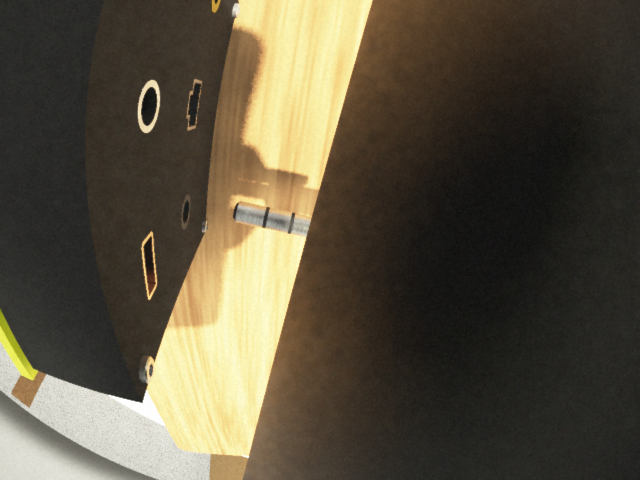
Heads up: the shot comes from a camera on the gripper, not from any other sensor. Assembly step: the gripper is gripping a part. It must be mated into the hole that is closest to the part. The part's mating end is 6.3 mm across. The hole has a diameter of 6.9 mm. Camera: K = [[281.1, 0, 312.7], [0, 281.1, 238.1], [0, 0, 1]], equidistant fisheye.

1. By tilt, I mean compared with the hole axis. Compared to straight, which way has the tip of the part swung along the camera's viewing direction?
Away from the camera
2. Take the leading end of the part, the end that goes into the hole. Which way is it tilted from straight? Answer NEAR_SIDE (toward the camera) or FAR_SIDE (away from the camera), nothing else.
FAR_SIDE
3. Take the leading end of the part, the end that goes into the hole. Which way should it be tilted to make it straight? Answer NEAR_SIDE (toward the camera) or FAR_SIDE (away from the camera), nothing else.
NEAR_SIDE
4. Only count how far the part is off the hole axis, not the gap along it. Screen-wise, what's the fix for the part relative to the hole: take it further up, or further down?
Take it further down on the screen.
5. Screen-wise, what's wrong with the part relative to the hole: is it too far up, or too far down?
It's too far up on the screen.
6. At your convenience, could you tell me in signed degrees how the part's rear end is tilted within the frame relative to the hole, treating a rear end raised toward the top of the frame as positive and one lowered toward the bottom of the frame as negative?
-5°
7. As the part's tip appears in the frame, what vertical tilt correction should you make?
Tip tilted down
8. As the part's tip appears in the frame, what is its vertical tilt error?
Tip tilted up
